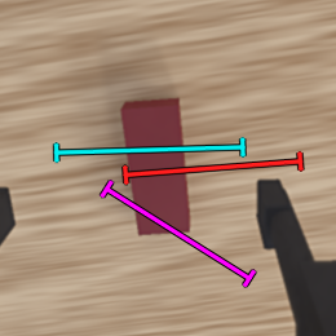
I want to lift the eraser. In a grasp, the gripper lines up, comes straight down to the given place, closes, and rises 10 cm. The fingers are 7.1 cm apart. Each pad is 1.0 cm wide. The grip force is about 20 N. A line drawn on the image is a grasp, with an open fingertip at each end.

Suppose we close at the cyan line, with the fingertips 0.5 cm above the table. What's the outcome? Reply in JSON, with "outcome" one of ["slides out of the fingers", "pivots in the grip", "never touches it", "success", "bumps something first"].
{"outcome": "success"}
